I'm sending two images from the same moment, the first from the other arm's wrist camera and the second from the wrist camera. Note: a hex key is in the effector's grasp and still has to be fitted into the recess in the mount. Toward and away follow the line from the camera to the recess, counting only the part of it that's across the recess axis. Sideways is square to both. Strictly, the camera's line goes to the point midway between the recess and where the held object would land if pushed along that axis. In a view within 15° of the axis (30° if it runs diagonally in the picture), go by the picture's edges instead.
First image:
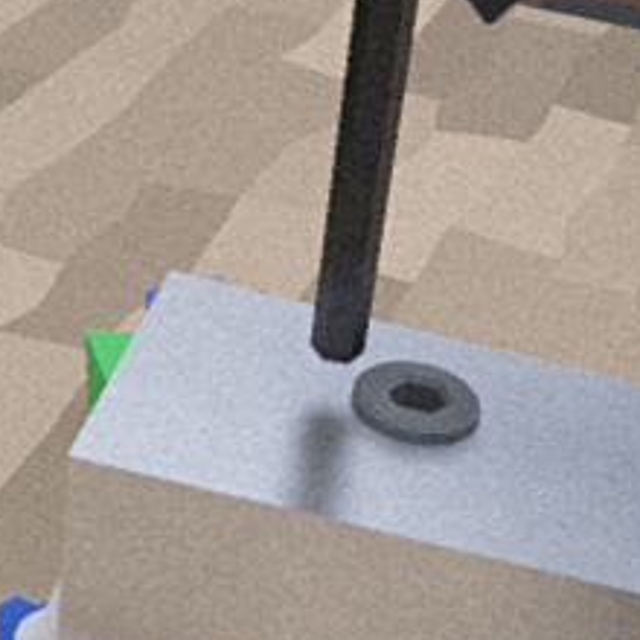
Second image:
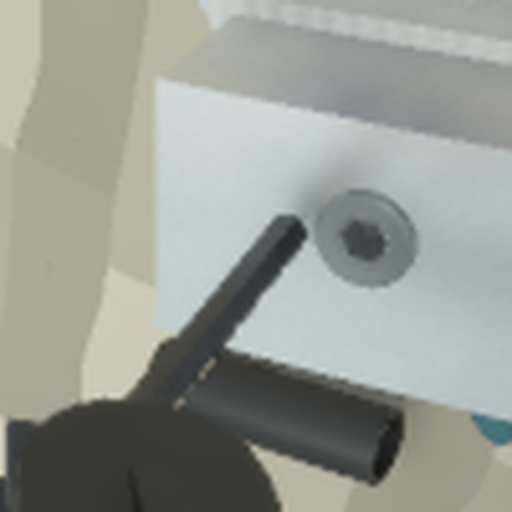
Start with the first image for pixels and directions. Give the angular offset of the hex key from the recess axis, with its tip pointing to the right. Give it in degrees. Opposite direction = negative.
1

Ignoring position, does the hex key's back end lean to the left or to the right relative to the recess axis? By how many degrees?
1 degree left

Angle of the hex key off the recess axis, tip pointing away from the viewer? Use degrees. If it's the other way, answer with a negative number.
4

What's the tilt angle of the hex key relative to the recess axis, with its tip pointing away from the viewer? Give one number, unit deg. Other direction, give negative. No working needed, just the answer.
4

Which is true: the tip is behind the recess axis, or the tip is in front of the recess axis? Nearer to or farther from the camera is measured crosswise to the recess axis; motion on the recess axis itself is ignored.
behind

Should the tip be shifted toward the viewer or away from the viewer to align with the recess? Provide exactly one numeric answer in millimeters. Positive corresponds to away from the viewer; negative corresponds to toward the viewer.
-1.2

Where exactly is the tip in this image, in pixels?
[336, 351]

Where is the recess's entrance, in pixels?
[418, 392]

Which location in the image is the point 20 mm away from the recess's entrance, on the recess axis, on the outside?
[467, 144]

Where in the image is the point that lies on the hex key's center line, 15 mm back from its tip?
[362, 171]

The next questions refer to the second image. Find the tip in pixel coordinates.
[290, 230]

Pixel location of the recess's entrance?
[362, 243]

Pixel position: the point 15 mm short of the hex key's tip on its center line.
[222, 316]

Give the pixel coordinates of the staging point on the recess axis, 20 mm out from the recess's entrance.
[279, 352]

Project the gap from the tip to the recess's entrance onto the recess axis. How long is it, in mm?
1.5 mm

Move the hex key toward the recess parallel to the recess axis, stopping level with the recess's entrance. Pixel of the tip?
[296, 223]

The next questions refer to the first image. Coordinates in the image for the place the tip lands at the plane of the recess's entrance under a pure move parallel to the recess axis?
[333, 368]
